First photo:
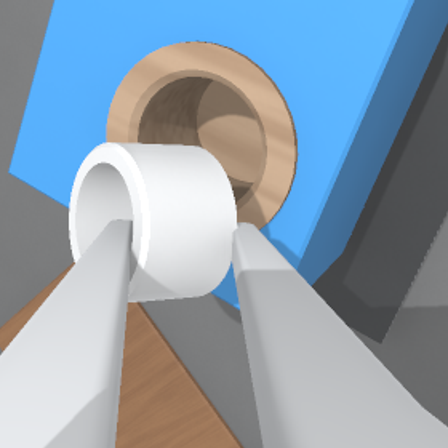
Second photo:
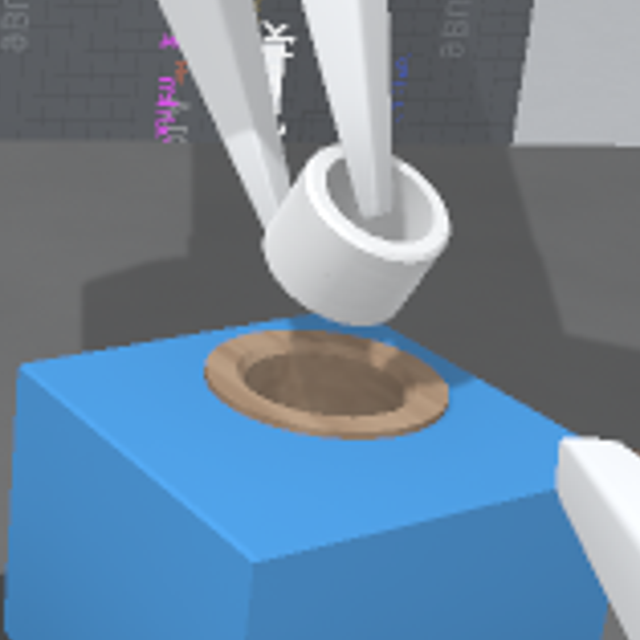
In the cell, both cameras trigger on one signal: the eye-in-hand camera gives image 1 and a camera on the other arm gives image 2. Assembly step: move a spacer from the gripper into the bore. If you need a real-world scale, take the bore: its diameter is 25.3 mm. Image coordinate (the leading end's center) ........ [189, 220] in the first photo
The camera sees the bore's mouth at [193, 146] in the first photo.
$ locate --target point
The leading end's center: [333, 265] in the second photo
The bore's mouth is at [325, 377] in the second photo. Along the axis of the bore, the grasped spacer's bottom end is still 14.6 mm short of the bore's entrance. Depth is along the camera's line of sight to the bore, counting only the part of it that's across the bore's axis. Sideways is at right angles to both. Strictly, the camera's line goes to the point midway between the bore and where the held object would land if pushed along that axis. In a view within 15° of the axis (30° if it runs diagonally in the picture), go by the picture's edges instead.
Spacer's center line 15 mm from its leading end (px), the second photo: [376, 204]
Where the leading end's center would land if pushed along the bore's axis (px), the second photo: [324, 348]
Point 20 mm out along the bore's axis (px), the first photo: [139, 166]

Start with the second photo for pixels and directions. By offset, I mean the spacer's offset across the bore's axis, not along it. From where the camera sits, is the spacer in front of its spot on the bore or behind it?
behind

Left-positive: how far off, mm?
1 mm

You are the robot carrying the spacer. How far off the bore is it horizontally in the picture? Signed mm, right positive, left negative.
-1 mm

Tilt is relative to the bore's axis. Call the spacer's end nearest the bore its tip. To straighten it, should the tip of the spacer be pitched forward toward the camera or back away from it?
The tip should be pitched forward toward the camera.

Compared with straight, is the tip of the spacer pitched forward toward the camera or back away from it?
The tip is pitched back away from the camera.
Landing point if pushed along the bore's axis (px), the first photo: [224, 200]
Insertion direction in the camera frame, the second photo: [-0.04, 0.94, 0.33]
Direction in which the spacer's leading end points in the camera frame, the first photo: [0.87, 0.04, 0.49]
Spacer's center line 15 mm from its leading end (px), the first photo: [109, 222]

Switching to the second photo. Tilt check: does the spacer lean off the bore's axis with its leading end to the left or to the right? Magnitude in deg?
Left, 21°

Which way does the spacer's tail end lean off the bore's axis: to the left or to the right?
Right
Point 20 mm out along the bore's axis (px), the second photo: [339, 259]

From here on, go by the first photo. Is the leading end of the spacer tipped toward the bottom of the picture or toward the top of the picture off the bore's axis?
Down
